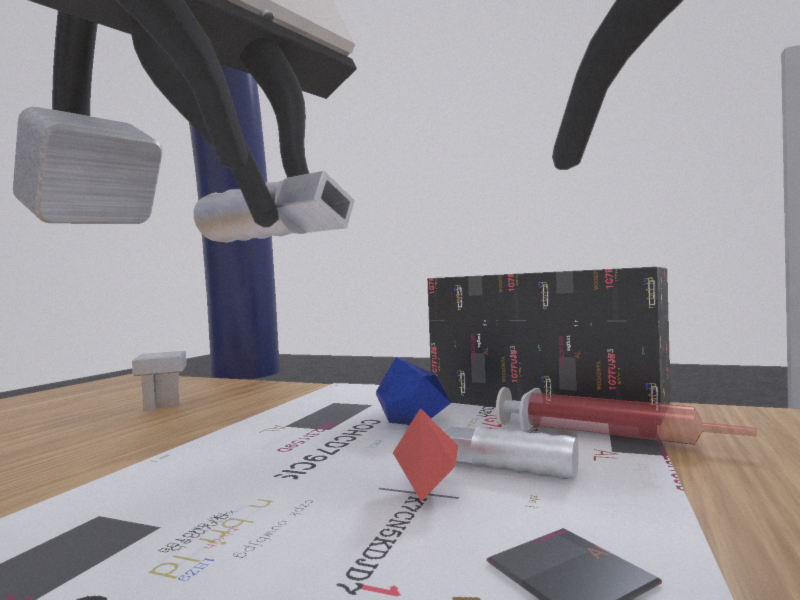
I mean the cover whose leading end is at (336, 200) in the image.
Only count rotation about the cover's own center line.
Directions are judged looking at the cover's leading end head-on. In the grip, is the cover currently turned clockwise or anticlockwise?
clockwise
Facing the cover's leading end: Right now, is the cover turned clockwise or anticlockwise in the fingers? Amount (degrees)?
30 degrees clockwise
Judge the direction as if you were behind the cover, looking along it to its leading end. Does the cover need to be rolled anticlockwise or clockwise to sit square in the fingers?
clockwise
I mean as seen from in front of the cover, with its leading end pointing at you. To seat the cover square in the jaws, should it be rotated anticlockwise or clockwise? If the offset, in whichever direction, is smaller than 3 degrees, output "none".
anticlockwise
